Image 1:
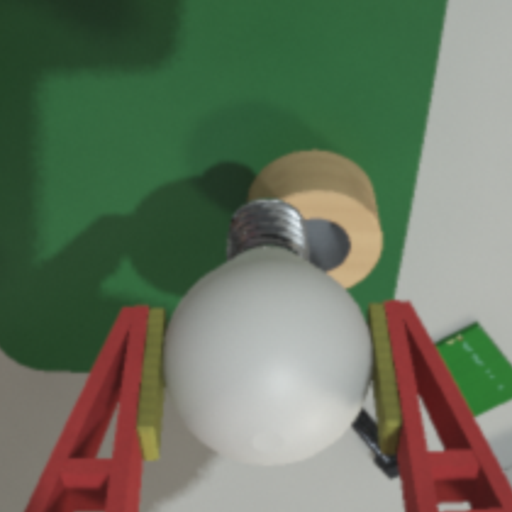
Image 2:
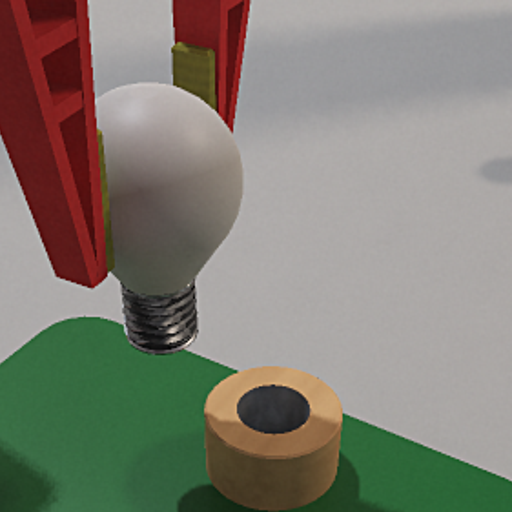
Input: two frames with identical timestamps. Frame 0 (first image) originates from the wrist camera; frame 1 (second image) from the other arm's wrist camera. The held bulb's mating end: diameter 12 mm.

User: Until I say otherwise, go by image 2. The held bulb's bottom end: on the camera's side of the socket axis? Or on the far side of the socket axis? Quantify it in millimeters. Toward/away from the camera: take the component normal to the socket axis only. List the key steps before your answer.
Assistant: Image 2: leading end at (161, 334), socket at (273, 408)
Image 1: leading end at (267, 227), socket at (314, 247)
Let g be the gap along the axis, d the offset away from image 2's camera, and s the offset to the right in image 2
s ≈ -18.5 mm
In image 2 it looks 11.5 mm out along the axis: 0.75 g + 0.66 d + 0.05 s = 11.5
In image 1 it looks -6.8 mm across the axis (right is positive): 0.91 d + 0.42 s = -6.8
Solving: g = 15.6 mm, d = 1.1 mm
Answer: far side, 1.1 mm
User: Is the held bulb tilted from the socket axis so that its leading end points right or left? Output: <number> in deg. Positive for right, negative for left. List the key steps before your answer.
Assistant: Leading end at (161, 334)
30 mm back along its center line: (149, 165)
If it were straight, that would be at (150, 164)
The difference has a component of 1.4 px left
At about 7.08 px/mm, that's 1.4 / 7.08 = 0.2 mm
Its rear end leans asin(0.2 / 30) = 0° that way
Answer: 0
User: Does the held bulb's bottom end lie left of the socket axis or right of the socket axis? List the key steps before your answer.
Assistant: Leading end at (161, 334), socket at (273, 408)
Gap along the axis ≈ 15.7 mm
Pushed straight in, it lands at (166, 406)
Its miss has a component of 106.9 px left
Scale that way ≈ 5.77 px/mm
Offset = 106.9 / 5.77 = 18.5 mm
Answer: left
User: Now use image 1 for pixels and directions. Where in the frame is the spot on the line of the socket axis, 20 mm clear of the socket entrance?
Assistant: (321, 325)
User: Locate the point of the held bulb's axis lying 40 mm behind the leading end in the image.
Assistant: (267, 437)
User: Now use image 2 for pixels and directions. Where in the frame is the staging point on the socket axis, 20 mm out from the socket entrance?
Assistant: (276, 315)
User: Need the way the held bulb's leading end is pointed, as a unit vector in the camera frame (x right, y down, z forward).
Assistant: [0.01, 0.72, 0.70]
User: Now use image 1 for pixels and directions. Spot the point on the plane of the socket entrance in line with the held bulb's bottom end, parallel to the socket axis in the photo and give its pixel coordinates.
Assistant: (266, 169)
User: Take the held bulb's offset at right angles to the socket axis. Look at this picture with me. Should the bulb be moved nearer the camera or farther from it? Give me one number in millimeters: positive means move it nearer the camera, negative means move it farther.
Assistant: -17.0 mm
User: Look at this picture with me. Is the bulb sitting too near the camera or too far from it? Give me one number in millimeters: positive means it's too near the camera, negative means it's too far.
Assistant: +17.0 mm
